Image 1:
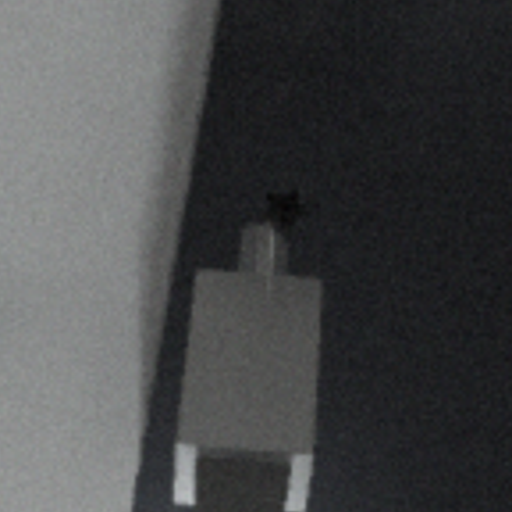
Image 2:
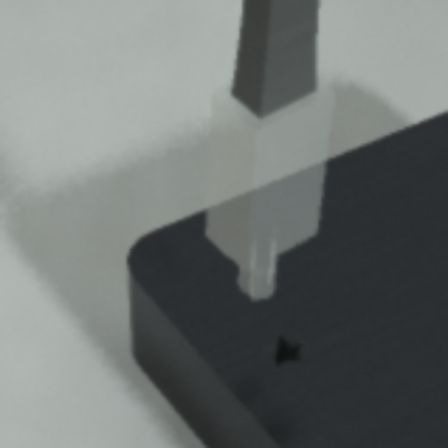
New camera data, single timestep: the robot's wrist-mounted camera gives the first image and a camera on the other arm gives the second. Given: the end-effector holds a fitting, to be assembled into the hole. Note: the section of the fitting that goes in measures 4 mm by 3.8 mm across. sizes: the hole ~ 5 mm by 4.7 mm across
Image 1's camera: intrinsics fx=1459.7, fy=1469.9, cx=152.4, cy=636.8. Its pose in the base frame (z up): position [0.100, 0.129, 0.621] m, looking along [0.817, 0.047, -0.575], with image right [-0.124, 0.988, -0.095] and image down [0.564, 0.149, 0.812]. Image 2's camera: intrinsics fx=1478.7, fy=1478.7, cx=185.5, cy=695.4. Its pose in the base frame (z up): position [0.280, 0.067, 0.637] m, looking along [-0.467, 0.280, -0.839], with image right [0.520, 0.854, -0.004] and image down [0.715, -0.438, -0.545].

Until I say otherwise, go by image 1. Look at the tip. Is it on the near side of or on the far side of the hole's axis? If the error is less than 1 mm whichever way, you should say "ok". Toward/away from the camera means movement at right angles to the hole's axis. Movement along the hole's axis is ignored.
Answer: near side
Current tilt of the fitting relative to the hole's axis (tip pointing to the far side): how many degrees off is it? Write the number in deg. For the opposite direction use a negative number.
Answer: -3
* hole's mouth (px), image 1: (285, 209)
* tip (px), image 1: (263, 232)
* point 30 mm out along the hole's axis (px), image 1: (268, 474)
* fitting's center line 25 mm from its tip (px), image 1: (242, 475)
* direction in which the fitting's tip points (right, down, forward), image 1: [0.10, -0.84, 0.53]
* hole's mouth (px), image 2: (284, 350)
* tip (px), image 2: (256, 293)
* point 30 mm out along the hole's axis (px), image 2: (301, 117)
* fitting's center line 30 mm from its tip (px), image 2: (277, 49)
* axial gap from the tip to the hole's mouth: 7.1 mm
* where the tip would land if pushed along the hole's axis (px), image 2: (254, 341)
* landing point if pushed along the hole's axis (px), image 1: (267, 177)
